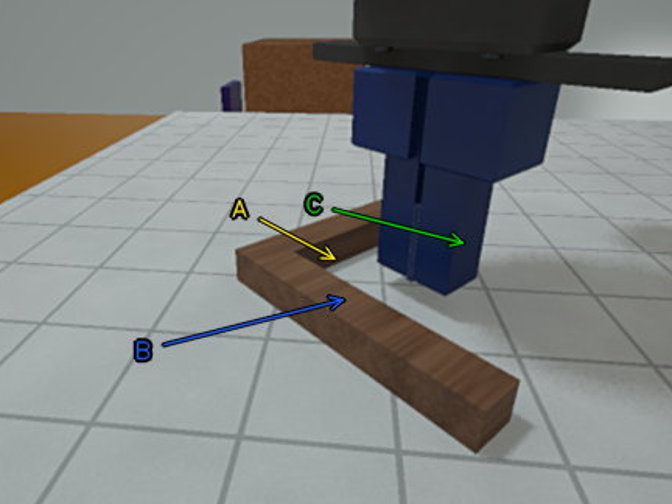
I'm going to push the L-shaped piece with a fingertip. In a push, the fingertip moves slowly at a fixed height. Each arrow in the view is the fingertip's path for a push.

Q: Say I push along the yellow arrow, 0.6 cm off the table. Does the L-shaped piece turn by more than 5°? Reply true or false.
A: false
